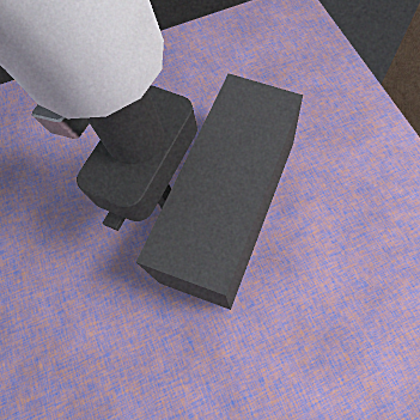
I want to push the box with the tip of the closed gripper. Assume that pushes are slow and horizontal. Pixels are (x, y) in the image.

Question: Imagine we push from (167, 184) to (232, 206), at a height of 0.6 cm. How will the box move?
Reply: It slides along with almost no turn.
